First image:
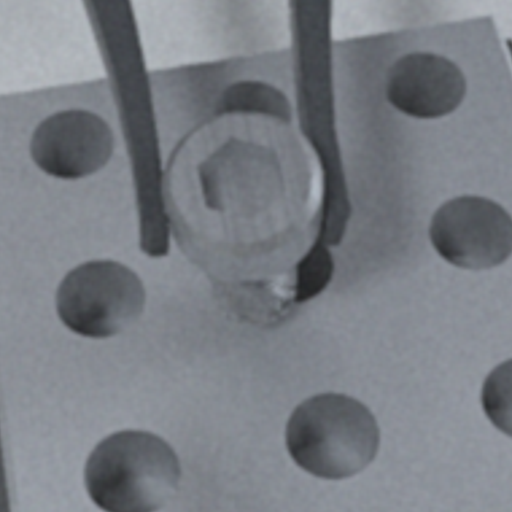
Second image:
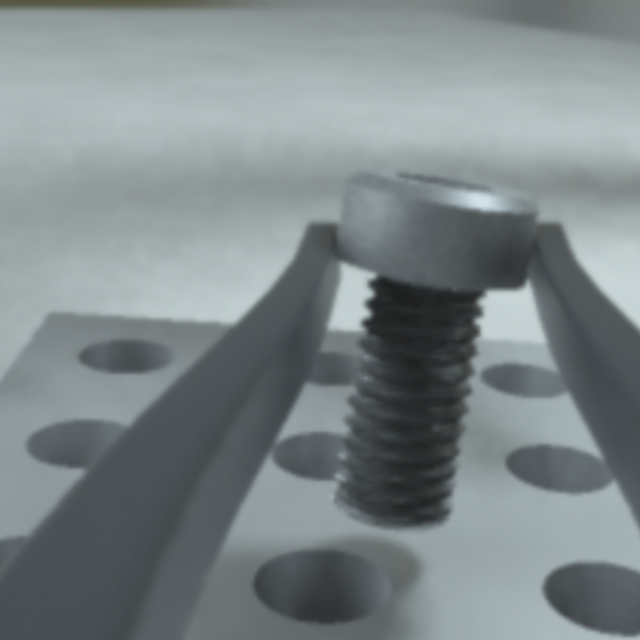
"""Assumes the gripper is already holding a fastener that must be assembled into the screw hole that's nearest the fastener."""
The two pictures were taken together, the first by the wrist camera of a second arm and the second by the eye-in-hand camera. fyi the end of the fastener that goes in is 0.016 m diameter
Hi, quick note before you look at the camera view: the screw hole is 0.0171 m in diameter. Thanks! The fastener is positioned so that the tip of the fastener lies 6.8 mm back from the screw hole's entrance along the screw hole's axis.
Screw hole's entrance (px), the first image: x=288, y=264
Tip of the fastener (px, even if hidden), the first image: x=254, y=286
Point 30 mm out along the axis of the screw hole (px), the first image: x=293, y=172
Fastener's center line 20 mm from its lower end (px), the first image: x=248, y=241
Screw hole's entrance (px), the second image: x=322, y=584
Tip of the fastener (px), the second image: x=391, y=509
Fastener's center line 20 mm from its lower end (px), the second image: x=415, y=359
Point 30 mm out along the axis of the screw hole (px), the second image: x=340, y=357
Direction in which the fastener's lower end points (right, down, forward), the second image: [-0.16, 0.98, 0.08]
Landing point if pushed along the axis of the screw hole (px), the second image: x=386, y=556
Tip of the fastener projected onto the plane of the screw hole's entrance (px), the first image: x=254, y=305

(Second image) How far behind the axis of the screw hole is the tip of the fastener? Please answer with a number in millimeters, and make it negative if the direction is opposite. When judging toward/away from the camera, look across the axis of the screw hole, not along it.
7.8

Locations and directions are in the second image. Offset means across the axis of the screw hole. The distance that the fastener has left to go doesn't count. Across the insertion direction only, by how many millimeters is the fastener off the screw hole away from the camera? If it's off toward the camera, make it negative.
+7.8 mm

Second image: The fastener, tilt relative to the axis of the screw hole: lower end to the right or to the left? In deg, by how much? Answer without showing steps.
4° left

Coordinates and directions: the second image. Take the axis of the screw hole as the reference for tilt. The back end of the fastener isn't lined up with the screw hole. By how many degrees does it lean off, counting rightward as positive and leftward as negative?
+4°

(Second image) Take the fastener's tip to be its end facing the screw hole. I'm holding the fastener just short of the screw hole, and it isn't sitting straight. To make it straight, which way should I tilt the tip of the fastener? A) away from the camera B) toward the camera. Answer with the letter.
A

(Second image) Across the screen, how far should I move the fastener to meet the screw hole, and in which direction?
7.9 mm to the left

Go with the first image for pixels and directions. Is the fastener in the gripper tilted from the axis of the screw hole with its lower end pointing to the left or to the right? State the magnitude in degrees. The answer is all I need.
3° right

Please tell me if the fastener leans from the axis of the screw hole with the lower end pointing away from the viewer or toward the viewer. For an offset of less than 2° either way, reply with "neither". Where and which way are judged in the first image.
Away

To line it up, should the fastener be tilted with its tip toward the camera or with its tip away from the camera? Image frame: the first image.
Tilt it 8° with its tip toward the camera.
